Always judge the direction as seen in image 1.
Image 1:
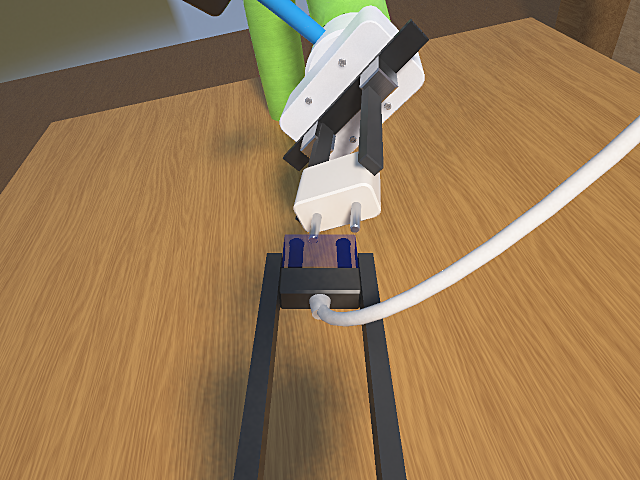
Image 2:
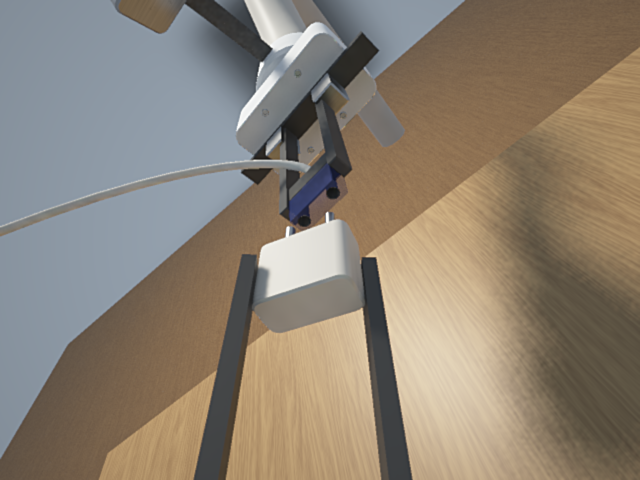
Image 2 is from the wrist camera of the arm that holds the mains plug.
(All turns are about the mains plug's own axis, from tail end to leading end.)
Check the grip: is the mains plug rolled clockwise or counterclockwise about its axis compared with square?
clockwise
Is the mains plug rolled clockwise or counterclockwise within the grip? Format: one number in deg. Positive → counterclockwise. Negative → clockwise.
-26.5
